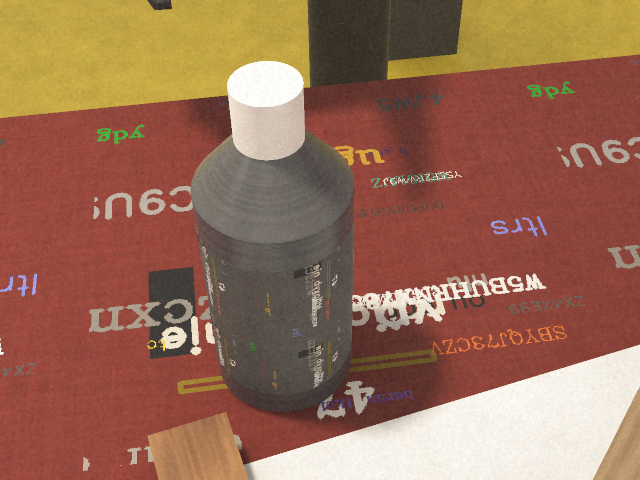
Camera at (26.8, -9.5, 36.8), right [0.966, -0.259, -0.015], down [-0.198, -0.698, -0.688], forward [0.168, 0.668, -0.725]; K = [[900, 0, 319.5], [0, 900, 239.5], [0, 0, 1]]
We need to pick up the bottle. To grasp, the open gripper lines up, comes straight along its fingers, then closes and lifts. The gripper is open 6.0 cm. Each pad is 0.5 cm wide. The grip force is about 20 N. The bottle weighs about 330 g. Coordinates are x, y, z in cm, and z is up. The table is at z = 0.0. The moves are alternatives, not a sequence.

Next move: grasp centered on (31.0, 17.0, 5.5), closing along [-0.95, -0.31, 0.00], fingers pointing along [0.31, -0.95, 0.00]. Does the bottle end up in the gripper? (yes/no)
no

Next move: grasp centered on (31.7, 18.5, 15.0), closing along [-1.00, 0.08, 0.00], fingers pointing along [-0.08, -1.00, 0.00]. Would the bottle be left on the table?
Yes
